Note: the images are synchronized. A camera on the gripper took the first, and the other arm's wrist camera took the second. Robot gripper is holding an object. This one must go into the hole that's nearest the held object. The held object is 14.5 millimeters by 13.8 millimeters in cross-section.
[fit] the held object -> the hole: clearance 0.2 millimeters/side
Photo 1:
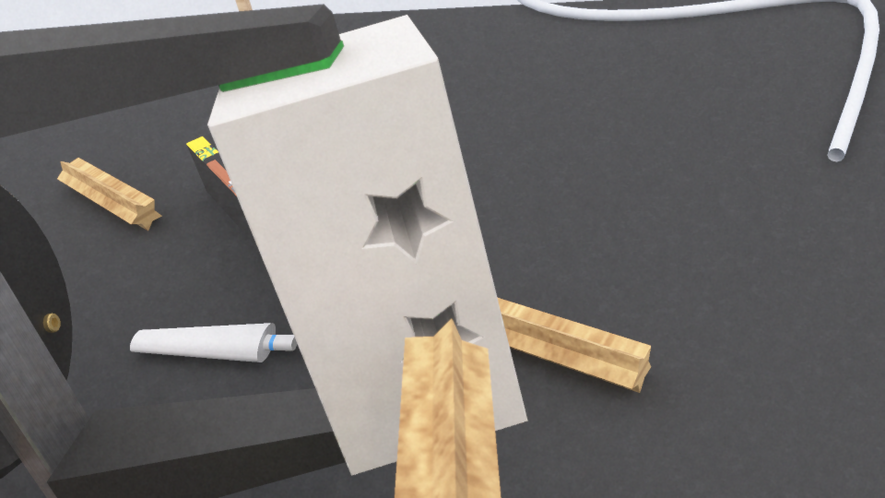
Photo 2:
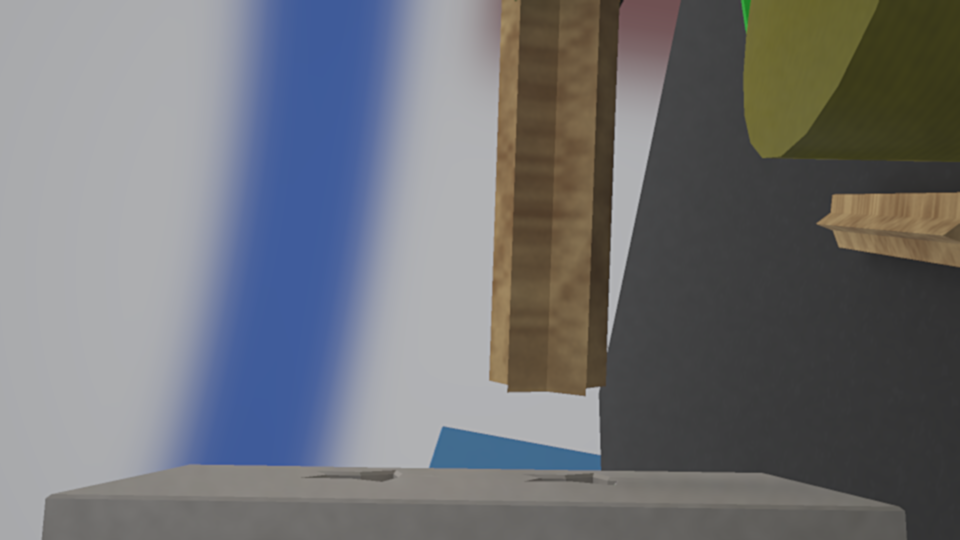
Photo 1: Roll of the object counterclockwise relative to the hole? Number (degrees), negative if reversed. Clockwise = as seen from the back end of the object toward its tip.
+13
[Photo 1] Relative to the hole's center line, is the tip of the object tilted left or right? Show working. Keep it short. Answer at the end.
Tip at (444, 353)
30 mm back along its center line: (445, 485)
If it were straight, that would be at (480, 474)
The difference has a component of 37.3 px left
At about 7.14 px/mm, that's 37.3 / 7.14 = 5.2 mm
Its back end leans asin(5.2 / 30) = 10° that way, so its tip points right
Answer: Right
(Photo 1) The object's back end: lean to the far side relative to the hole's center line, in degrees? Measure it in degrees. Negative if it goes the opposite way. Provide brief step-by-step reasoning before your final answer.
If it were straight, the object would be seen about 36° from end-on
It's seen about 38° from end-on
Its back end leans 38 - 36 = 2° to the far side, so its tip points to the near side
Answer: +2
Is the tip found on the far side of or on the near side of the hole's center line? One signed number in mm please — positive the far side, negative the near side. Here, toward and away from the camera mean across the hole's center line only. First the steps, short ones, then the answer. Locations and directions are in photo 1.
Photo 1: tip at (444, 353), hole at (439, 338)
Photo 2: tip at (546, 386), hole at (580, 478)
Let g be the gap along the axis, d the offset away from photo 1's camera, and s the offset to the right in photo 1
s ≈ 0.2 mm
In photo 1 it looks 2.8 mm out along the axis: 0.57 g + 0.82 d = 2.8
In photo 2 it looks 10.8 mm out along the axis: 1.0 g + 0.01 d + 0.08 s = 10.8
Solving: g = 10.8 mm, d = -4.1 mm
Answer: -4.1
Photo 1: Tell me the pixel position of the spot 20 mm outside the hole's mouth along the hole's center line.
(458, 404)
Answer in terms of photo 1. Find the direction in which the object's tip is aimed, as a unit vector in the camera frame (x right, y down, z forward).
[0.00, -0.50, 0.86]
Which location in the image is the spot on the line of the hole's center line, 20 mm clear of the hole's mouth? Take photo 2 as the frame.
(580, 311)
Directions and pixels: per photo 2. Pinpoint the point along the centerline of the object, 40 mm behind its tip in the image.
(558, 56)
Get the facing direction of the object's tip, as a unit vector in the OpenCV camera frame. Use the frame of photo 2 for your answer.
[-0.03, 1.00, 0.02]
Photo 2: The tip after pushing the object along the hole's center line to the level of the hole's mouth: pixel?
(546, 477)
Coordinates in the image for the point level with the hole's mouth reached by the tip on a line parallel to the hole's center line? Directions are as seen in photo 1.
(434, 321)
